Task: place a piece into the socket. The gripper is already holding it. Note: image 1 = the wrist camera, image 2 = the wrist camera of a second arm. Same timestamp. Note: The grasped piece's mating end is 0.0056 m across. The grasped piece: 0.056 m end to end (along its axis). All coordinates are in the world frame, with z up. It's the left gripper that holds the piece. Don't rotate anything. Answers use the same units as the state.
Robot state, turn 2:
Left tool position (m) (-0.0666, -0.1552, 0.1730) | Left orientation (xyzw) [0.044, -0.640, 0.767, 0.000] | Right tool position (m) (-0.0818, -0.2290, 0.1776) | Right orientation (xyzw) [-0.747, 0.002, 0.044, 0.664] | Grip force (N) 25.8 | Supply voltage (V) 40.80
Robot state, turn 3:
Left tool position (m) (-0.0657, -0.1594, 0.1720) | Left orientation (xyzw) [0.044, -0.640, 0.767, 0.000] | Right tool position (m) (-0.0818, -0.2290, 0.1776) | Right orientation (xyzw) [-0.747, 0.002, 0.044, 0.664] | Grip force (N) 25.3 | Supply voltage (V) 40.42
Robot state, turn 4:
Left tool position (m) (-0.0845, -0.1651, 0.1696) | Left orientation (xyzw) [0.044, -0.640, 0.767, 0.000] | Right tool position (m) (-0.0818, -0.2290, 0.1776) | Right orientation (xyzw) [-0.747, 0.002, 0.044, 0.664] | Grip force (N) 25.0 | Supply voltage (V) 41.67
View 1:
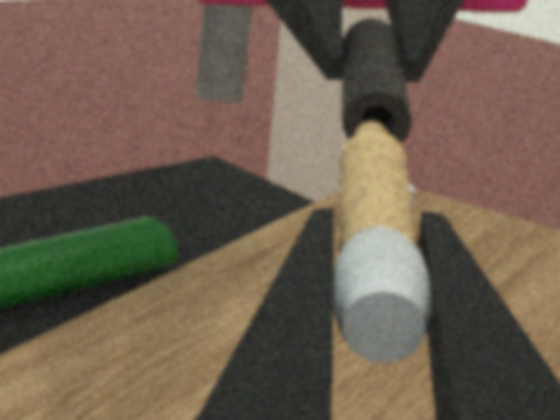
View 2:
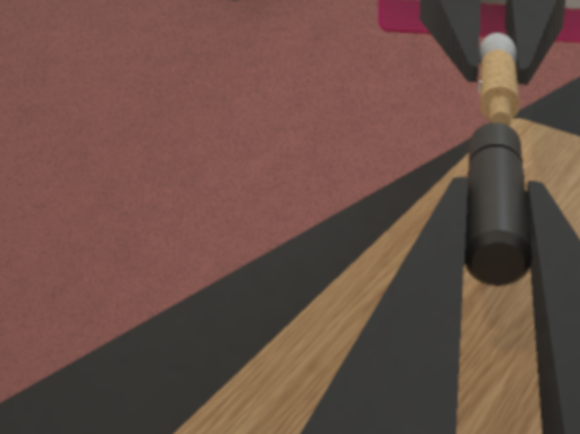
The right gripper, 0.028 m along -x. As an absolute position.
(-0.1098, -0.2290, 0.1776)
